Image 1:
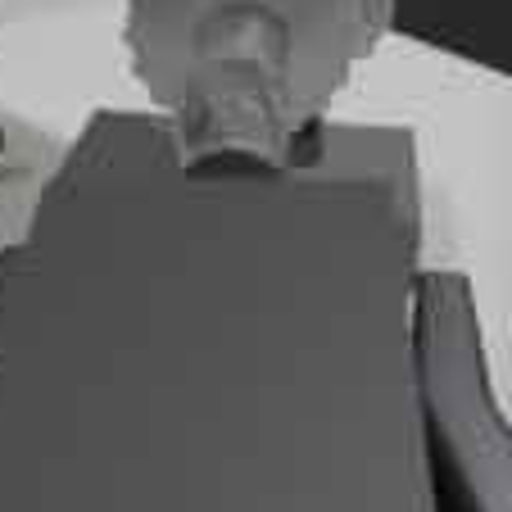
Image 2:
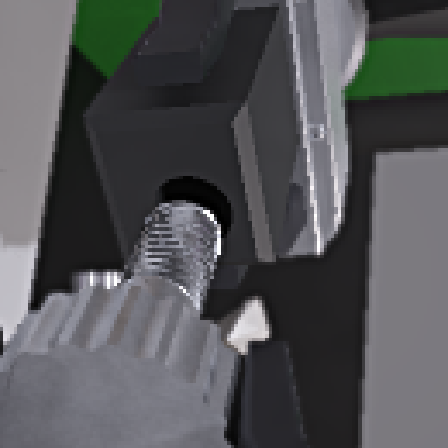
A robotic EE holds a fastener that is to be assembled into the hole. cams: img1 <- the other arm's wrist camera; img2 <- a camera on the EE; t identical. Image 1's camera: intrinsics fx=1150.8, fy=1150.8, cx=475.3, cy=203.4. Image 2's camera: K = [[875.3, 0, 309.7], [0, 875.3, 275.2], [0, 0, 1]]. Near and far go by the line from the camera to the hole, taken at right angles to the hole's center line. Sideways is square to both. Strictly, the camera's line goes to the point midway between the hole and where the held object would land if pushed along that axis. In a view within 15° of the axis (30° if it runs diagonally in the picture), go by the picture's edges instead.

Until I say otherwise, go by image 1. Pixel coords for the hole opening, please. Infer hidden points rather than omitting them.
(199, 270)
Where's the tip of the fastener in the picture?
(231, 194)
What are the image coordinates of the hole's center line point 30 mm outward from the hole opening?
(217, 112)
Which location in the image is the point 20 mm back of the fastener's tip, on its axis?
(238, 98)
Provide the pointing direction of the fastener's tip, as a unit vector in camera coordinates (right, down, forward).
[0.13, 0.56, -0.82]
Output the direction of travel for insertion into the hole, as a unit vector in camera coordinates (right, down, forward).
[0.13, 0.56, -0.82]
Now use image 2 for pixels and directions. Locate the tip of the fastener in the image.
(183, 232)
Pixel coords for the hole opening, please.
(191, 213)
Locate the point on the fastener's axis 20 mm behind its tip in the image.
(154, 311)
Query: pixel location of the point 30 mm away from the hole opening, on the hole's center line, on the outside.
(149, 323)
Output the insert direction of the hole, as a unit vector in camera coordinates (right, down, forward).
[0.08, -0.55, 0.83]
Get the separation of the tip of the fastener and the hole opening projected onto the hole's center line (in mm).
10.7 mm
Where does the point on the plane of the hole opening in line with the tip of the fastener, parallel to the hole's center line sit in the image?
(196, 199)
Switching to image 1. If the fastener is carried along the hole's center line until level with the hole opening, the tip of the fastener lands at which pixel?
(226, 258)
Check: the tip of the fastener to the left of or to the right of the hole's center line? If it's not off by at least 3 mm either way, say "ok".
ok
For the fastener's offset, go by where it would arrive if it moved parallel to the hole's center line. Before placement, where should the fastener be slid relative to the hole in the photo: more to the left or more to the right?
It should be slid more to the left.
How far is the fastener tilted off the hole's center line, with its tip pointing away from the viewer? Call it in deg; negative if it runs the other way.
0
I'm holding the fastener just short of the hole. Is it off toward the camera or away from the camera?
It's off toward the camera.
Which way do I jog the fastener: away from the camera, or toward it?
away
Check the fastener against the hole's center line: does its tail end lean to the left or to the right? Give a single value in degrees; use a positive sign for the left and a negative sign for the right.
0
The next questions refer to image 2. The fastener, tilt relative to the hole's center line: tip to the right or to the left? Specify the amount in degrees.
0 deg
